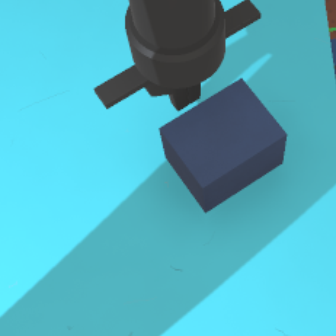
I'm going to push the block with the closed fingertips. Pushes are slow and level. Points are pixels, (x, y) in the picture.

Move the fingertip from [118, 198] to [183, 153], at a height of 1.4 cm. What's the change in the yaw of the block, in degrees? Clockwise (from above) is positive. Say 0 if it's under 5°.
14
